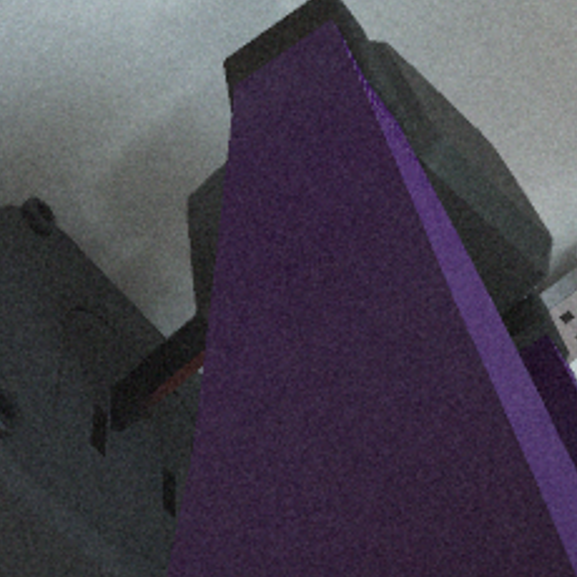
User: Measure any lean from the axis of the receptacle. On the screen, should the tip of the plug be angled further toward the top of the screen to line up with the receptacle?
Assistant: Yes
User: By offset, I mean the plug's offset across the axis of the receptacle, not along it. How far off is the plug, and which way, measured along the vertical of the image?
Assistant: 1 mm toward the top
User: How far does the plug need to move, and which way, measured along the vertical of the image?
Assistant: 1 mm toward the bottom
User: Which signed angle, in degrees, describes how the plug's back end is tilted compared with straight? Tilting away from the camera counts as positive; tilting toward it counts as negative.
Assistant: -6°
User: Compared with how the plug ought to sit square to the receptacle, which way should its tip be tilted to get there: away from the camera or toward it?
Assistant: Toward it
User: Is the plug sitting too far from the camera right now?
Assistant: Yes
